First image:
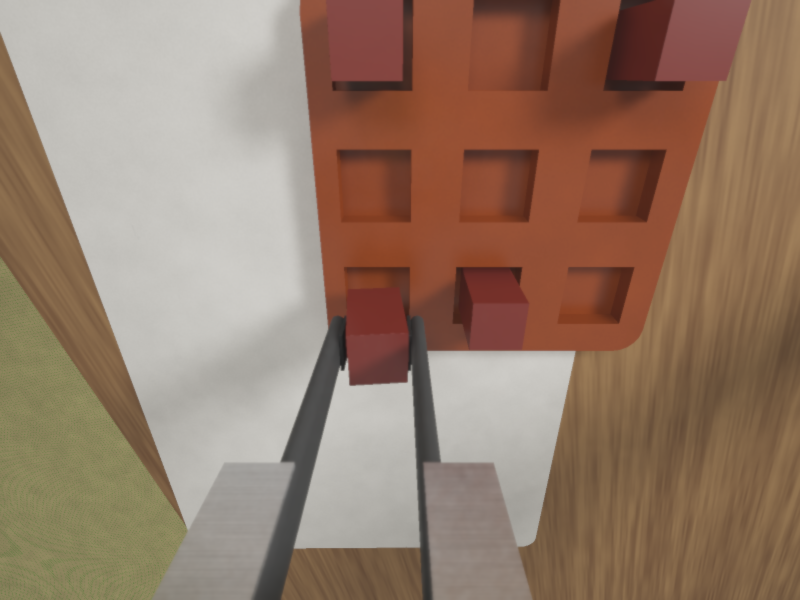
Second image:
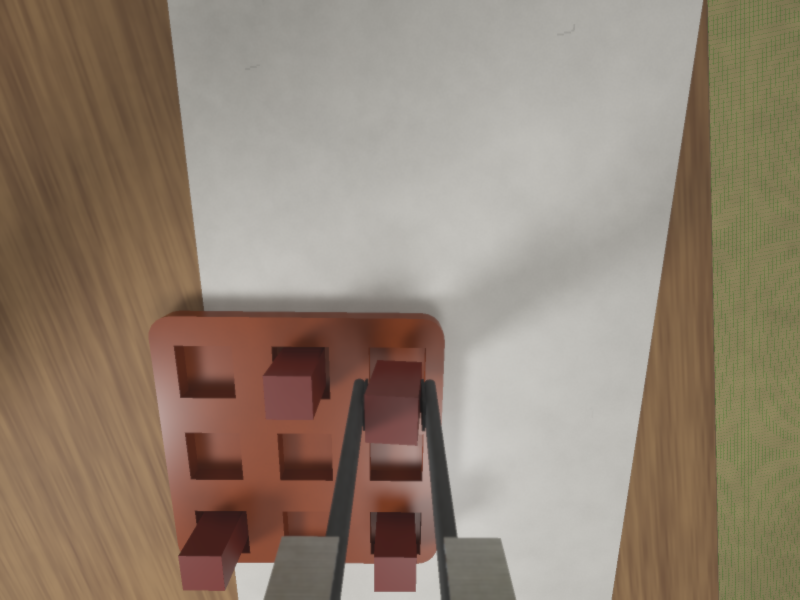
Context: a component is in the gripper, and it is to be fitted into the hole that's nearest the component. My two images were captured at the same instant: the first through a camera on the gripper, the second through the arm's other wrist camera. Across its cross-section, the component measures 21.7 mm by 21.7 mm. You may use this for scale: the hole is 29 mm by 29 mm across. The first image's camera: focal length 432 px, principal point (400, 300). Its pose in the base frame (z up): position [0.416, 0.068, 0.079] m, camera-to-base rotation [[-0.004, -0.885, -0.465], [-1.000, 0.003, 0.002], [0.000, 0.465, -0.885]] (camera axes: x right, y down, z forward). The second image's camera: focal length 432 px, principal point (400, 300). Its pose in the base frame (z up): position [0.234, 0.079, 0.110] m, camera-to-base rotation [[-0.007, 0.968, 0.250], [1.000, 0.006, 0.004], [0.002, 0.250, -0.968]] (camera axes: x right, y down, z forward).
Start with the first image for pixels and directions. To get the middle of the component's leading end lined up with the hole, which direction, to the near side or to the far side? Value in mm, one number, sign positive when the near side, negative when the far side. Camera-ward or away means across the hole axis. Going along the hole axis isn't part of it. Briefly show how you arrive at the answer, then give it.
The first image: tip at (374, 310), hole at (377, 296)
The second image: tip at (399, 381), hole at (397, 374)
Let g be the gap along the axis, d the offset away from the first image's camera, and s the offset to the right in the first image
s ≈ -1.0 mm
In the first image it looks 6.4 mm out along the axis: 0.46 g + 0.89 d = 6.4
In the second image it looks 3.5 mm out along the axis: 0.41 g - 0.91 d - 0.11 s = 3.5
Solving: g = 11.3 mm, d = 1.4 mm
So: 1.4

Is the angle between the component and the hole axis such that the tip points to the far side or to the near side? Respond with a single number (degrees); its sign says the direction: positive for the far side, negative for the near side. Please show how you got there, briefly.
Tip at (374, 310)
30 mm back along its center line: (377, 349)
If it were straight, that would be at (369, 350)
The difference has a component of 0.9 px to the near side
At about 2.24 px/mm, that's 0.9 / 2.24 = 0.4 mm
Its back end leans asin(0.4 / 30) = 1° that way, so its tip points to the far side
So: 1

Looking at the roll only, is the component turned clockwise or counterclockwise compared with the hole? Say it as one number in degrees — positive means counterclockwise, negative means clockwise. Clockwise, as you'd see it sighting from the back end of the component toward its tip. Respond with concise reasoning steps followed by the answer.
Across its tip, its midline runs from (348, 311) to (399, 309)
Matched to the hole, that would run from (348, 311) to (399, 309)
So it's rolled about 0°
So: 0

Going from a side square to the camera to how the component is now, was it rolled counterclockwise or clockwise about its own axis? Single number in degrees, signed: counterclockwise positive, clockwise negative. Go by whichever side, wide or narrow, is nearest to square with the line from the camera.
-3

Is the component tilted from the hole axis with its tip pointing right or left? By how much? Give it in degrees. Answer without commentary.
Left, 5°

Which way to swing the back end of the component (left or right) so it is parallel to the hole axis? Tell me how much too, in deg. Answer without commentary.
Left, 5°

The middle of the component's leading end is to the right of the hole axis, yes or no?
No

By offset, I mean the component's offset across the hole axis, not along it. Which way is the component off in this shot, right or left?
It's off to the left.
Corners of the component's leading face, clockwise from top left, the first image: (347, 289), (399, 287), (399, 330), (350, 333)
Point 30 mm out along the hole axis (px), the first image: (374, 331)
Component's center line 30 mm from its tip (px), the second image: (392, 412)
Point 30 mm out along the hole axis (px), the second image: (396, 402)
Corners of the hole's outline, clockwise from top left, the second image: (368, 347), (426, 347), (424, 400), (369, 399)
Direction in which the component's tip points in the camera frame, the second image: [0.09, -0.25, 0.96]
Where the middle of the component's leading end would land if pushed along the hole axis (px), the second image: (399, 372)
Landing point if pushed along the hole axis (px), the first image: (375, 298)
